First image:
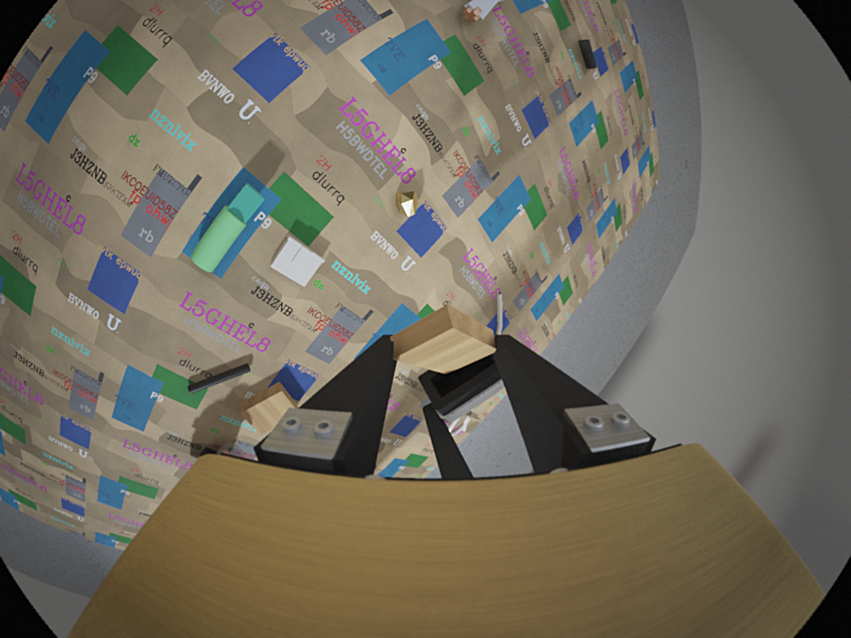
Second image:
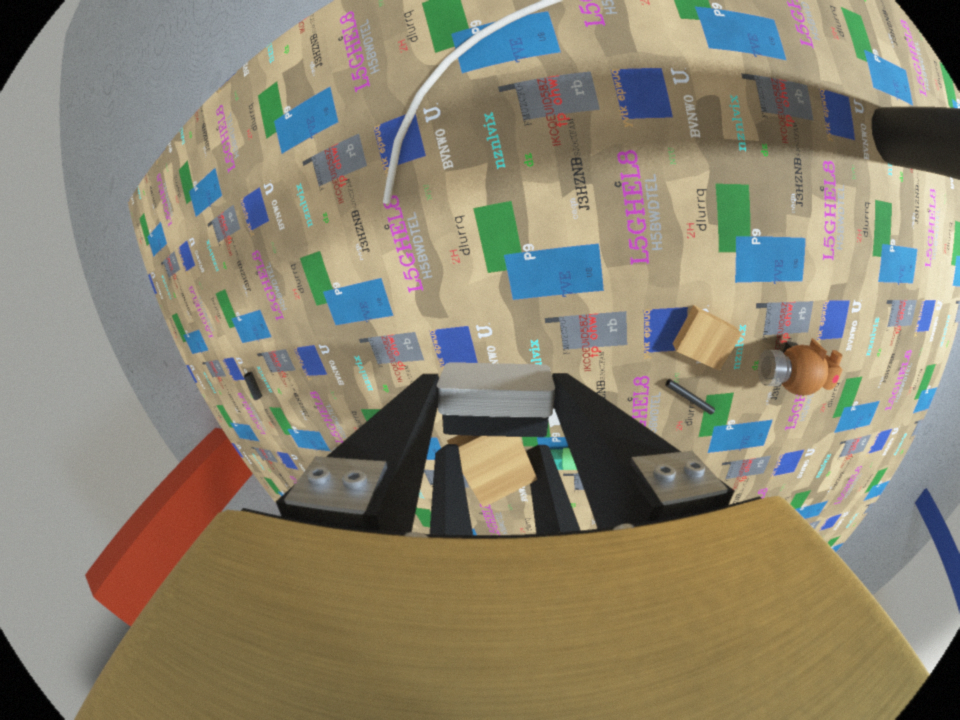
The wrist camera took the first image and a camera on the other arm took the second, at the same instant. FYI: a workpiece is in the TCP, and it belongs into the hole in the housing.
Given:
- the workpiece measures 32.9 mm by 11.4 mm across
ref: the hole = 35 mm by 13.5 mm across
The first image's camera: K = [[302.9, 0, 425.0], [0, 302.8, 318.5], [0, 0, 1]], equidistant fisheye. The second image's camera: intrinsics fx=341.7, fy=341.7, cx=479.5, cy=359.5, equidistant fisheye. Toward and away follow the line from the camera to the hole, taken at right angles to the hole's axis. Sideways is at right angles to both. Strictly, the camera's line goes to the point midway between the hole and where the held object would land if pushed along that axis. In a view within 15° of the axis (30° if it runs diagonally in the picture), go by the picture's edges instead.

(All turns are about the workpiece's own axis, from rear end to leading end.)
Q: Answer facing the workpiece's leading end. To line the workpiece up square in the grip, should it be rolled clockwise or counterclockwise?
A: counterclockwise

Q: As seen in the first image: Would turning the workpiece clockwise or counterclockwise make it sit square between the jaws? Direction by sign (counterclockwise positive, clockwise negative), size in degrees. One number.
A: -13.8
